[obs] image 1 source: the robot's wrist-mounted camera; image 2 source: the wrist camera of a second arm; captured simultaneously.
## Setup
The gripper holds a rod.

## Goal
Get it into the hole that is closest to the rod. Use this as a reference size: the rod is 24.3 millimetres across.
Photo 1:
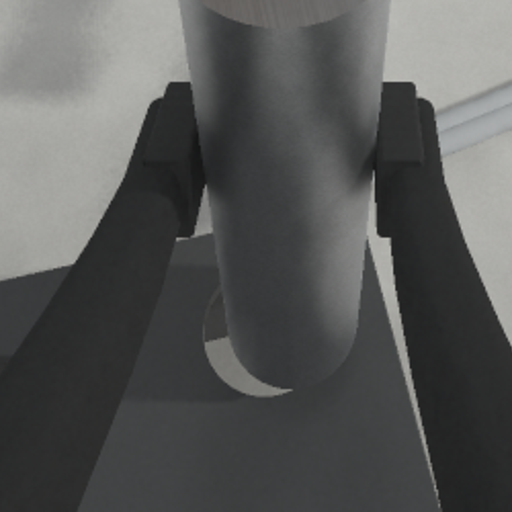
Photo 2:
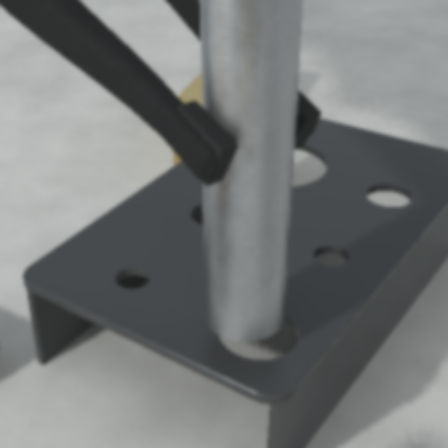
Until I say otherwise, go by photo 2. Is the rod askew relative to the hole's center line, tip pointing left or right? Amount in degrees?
0.8° right
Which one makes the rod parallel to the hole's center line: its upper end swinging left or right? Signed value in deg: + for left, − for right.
-0.8
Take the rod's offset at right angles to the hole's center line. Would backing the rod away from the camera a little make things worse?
No
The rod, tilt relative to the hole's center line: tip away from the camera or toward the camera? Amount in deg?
0.5° toward
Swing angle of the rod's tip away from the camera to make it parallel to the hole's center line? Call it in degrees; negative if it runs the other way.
0.5
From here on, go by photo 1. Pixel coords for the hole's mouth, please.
(267, 324)
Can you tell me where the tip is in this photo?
(292, 316)
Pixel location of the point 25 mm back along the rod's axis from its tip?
(291, 260)
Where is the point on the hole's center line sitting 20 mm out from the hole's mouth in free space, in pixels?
(264, 280)
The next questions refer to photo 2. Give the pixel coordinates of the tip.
(244, 315)
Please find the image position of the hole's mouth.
(258, 332)
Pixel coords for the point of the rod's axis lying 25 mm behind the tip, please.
(245, 248)
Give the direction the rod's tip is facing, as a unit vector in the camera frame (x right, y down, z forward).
[0.06, 0.83, 0.55]
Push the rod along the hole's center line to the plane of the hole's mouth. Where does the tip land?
(243, 336)
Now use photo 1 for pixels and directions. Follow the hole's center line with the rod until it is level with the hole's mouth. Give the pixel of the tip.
(293, 334)
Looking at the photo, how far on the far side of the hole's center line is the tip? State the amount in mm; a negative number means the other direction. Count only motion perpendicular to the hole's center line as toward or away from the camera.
-2.3
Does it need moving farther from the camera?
Yes.
